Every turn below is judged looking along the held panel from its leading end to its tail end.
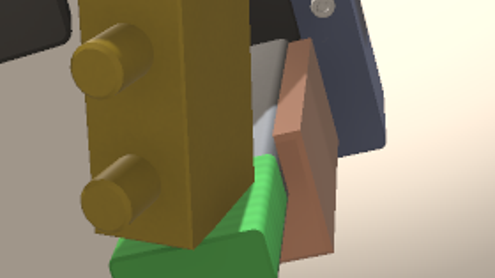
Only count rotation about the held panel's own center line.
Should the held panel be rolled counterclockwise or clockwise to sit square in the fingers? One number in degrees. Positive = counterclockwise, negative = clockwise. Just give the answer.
13
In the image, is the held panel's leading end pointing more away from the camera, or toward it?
Toward
